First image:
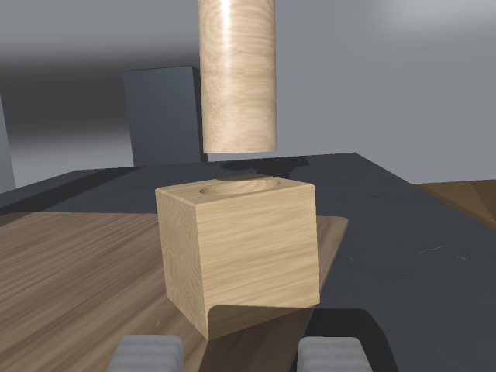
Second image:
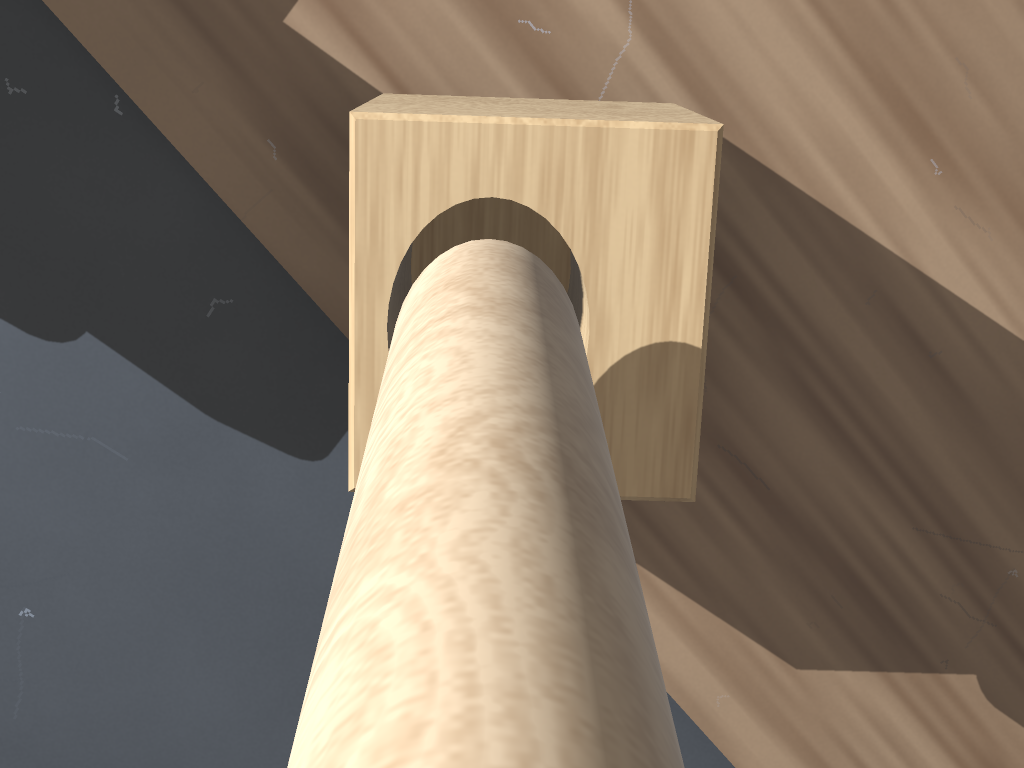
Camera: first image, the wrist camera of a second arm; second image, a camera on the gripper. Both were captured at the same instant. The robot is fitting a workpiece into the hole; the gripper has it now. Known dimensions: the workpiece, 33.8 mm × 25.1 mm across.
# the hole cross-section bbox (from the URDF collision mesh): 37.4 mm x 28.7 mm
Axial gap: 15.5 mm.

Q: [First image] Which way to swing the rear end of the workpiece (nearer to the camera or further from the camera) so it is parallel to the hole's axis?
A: Nearer
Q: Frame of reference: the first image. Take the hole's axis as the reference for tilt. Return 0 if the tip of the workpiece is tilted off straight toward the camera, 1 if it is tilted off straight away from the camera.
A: 0
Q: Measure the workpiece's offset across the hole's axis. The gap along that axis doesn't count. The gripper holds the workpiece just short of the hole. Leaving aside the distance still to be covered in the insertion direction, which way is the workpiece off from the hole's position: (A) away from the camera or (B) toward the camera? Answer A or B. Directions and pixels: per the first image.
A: A
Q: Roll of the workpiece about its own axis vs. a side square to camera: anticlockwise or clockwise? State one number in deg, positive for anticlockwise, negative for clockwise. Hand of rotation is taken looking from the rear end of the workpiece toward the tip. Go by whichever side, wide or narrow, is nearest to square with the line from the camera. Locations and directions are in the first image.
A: 29
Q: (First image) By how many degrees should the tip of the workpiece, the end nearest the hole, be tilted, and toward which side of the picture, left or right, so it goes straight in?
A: 3° to the right
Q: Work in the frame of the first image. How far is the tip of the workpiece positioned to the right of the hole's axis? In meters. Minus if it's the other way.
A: 0.0012
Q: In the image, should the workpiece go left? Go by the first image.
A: Yes
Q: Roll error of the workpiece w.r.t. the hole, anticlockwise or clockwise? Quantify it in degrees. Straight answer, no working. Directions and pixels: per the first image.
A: 1° anticlockwise
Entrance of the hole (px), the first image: [240, 186]
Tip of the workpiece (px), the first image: [241, 151]
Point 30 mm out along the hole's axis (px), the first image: [235, 117]
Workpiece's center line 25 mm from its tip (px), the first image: [239, 92]
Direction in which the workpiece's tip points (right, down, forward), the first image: [0.02, 0.99, 0.14]
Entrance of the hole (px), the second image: [488, 329]
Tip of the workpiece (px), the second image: [487, 366]
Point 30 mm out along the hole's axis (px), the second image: [486, 384]
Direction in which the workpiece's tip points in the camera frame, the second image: [-0.01, -0.32, 0.95]
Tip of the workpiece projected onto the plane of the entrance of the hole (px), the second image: [488, 339]
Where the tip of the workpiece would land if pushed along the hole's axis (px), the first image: [243, 186]
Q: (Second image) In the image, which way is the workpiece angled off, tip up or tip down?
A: Tip up
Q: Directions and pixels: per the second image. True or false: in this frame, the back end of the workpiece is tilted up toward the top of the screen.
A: False
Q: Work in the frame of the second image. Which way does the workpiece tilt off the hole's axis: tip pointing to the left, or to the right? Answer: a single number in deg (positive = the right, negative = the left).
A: 0
